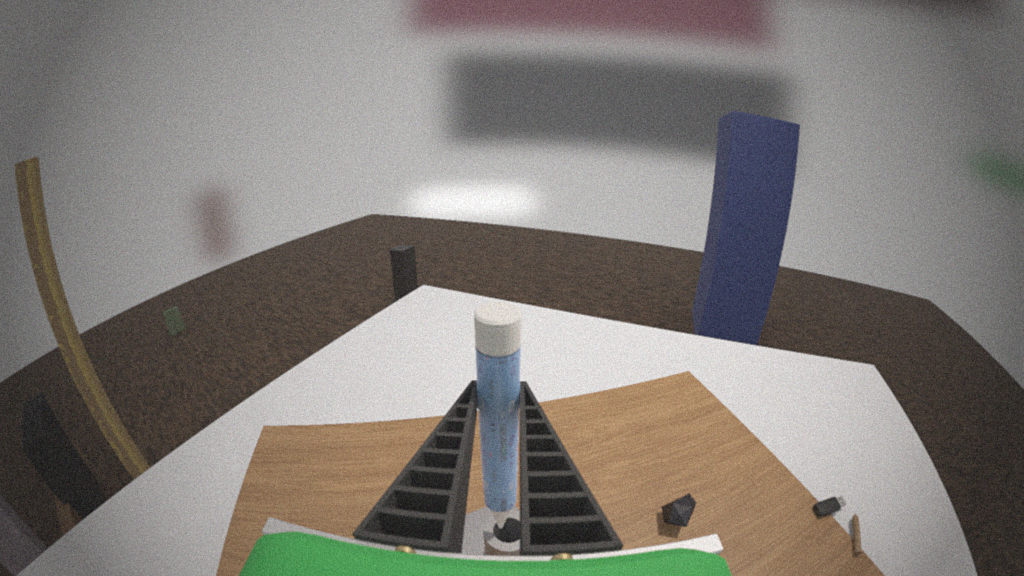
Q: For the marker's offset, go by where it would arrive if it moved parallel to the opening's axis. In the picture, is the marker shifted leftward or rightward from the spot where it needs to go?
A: It's shifted leftward.
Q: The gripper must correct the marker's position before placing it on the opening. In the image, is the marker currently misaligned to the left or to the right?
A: To the left
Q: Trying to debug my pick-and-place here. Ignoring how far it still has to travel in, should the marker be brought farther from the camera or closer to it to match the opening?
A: Farther
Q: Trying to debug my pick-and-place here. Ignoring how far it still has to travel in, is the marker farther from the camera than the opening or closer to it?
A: Closer
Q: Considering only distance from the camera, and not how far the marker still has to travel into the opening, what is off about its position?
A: It is too close to the camera
